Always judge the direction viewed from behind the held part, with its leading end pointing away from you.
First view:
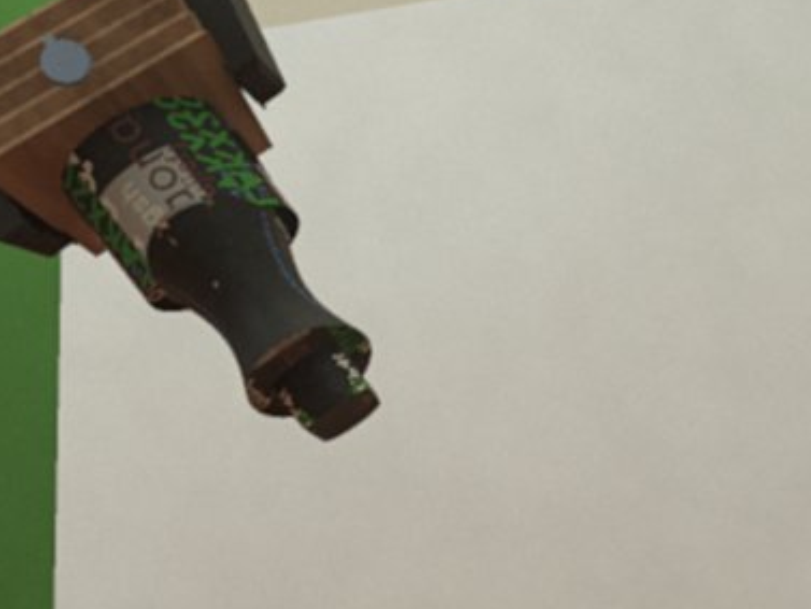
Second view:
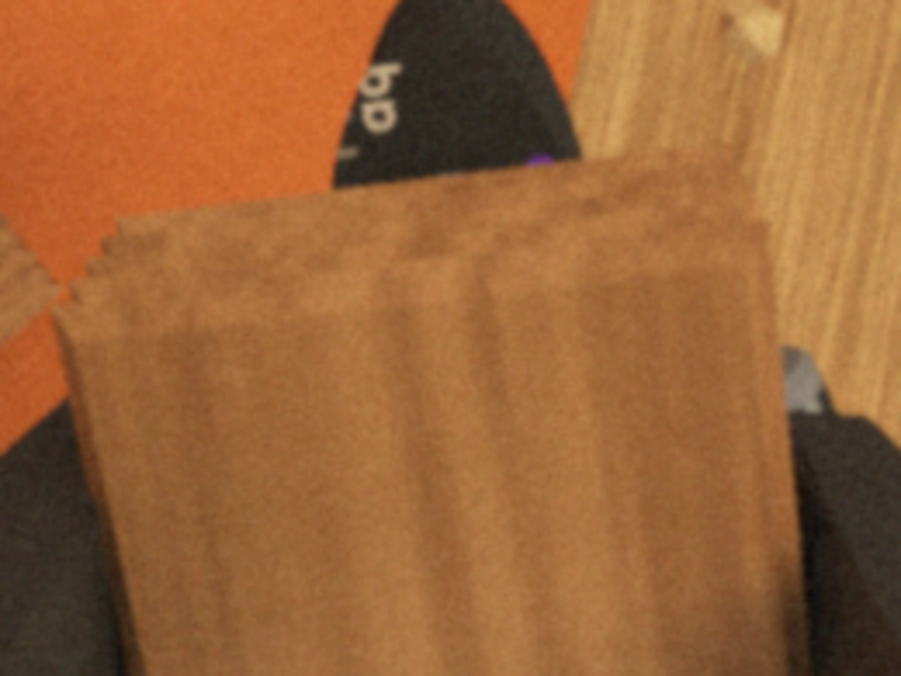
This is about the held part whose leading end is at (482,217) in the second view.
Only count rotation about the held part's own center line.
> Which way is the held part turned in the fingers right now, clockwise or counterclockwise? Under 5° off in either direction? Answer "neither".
counterclockwise
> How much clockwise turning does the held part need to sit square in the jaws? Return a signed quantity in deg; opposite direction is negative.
10
